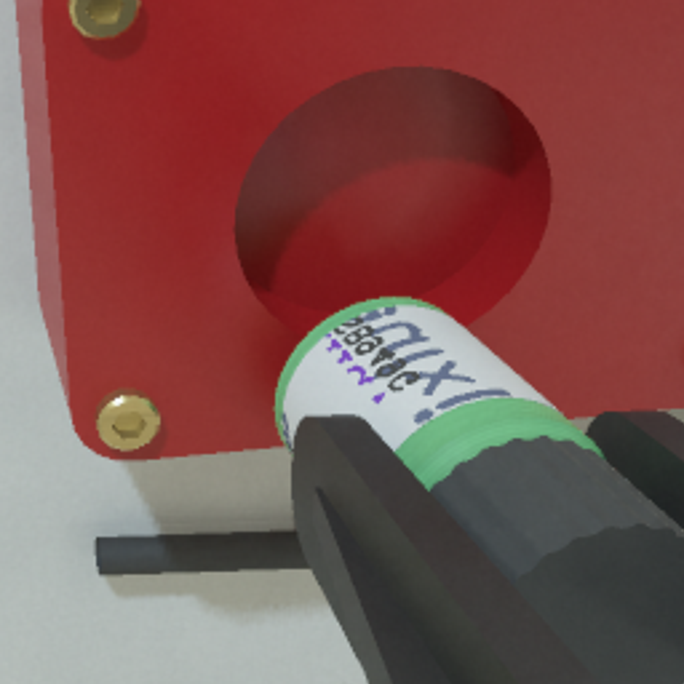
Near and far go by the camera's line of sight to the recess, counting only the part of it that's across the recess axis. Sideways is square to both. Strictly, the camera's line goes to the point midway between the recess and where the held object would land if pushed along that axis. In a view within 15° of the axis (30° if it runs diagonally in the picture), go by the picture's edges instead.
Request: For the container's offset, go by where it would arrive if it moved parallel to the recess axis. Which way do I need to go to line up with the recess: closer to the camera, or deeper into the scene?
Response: Closer to the camera.

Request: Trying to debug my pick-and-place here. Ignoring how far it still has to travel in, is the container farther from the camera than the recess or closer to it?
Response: Farther

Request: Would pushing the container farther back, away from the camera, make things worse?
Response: Yes

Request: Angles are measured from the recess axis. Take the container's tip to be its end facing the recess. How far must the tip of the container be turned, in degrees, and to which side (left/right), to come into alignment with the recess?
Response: 7 degrees, right

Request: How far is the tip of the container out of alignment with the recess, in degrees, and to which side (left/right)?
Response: 7 degrees, left

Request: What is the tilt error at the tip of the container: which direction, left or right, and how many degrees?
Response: Left, 7°

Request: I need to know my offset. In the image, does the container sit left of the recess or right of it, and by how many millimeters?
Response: Left of it, 11.2 mm
